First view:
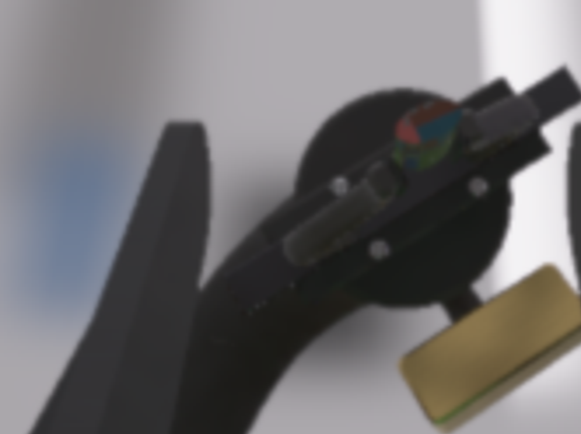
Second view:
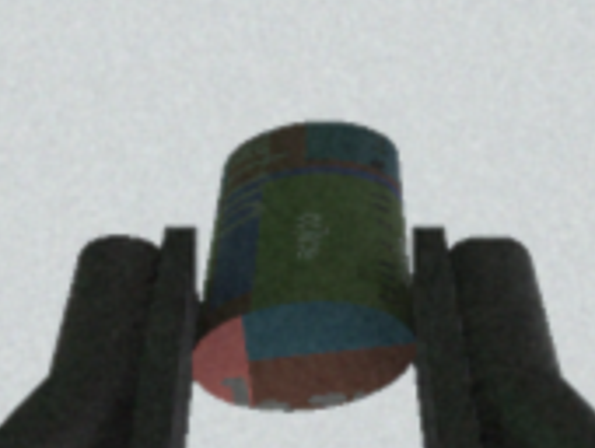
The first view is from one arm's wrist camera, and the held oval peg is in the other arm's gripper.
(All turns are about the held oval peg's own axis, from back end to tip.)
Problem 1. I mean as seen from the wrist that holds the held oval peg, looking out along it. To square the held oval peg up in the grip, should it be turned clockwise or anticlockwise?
Clockwise
